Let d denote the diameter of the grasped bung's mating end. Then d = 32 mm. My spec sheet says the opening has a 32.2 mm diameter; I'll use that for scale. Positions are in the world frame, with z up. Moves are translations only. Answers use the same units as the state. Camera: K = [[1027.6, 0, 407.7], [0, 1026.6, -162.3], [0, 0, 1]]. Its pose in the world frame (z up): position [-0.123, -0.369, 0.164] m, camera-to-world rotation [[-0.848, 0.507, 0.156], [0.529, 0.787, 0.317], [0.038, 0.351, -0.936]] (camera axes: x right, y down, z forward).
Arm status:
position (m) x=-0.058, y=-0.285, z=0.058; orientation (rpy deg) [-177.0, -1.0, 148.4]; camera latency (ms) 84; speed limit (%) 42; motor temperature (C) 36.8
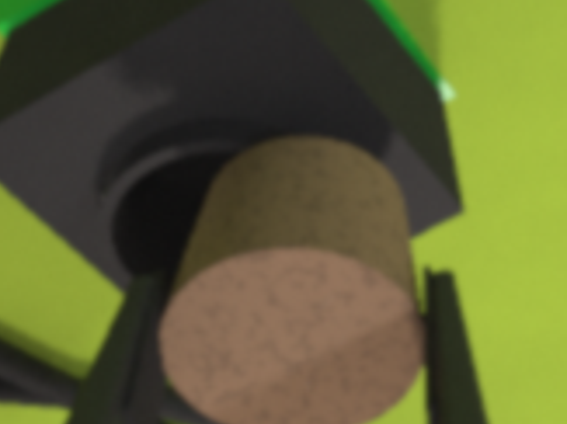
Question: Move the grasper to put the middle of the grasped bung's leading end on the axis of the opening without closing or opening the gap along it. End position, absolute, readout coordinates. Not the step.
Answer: x=-0.043, y=-0.287, z=0.058
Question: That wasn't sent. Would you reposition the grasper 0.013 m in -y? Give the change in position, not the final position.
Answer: x=0.000, y=-0.013, z=0.000
